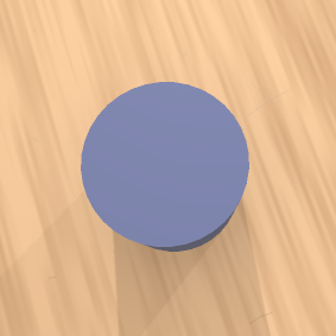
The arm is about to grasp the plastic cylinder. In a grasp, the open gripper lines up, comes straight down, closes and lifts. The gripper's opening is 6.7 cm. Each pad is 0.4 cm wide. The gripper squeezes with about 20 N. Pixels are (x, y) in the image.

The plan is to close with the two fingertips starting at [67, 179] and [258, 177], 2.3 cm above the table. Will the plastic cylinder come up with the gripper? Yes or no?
Yes
